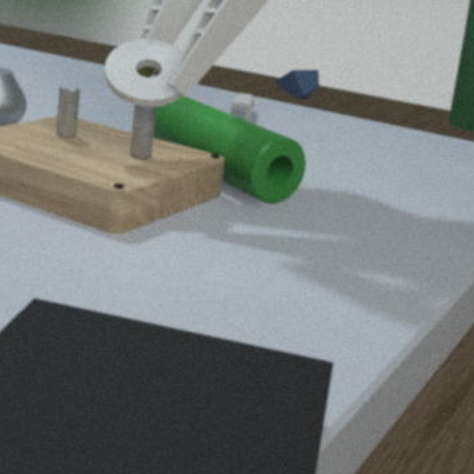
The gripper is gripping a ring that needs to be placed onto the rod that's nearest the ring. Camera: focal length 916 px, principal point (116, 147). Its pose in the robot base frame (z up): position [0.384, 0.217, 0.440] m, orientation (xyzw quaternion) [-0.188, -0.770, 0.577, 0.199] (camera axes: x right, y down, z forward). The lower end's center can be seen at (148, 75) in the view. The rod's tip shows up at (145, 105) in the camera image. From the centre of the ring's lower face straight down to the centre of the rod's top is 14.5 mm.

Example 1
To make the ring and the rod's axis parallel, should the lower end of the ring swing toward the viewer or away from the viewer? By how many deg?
34 degrees toward
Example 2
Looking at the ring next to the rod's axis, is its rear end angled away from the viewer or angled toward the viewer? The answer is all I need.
toward
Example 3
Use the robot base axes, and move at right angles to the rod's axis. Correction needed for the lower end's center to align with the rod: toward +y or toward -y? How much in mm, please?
0.8 mm +y
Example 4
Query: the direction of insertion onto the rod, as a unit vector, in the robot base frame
[0.00, 0.00, -1.00]
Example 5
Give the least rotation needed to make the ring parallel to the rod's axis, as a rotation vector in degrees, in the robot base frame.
[28, -20, 0]
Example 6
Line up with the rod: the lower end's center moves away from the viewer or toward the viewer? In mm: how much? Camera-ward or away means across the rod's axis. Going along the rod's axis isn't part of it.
Unclear from this view: probably between 8.0 mm toward and 6.0 mm away. A closer look or another angle would help.
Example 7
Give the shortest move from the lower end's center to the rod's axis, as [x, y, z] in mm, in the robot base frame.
[0.4, 0.8, 0.0]
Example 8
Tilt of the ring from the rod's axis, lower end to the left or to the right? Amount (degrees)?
1 degree right
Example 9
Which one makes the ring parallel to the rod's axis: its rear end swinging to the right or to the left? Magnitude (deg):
1 degree right
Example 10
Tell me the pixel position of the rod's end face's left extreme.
(135, 104)
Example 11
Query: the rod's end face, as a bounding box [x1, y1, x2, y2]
[135, 103, 155, 107]
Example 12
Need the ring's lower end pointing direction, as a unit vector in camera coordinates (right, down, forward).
[-0.03, 0.66, 0.75]
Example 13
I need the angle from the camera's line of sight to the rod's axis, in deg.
78
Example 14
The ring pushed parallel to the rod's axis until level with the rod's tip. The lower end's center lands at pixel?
(145, 104)
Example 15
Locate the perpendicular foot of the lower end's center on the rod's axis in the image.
(148, 76)
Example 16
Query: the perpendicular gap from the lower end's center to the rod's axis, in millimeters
0.9
